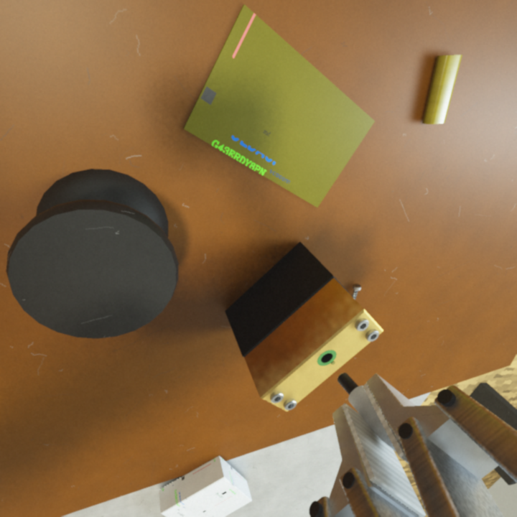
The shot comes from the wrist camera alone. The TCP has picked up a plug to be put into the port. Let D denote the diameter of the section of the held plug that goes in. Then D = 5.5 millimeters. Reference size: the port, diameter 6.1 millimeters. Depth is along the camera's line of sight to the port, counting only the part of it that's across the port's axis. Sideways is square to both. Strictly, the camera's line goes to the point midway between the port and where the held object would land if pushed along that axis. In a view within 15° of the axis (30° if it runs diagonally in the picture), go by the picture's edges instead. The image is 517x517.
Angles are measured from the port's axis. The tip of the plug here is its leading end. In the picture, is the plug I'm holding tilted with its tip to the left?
Yes
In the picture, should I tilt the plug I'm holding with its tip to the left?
No
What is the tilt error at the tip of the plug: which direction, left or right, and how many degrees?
Left, 7°
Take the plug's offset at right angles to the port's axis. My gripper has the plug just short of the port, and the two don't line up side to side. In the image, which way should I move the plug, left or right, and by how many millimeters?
Left, 0.8 mm
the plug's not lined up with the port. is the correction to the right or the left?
to the left
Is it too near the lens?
No
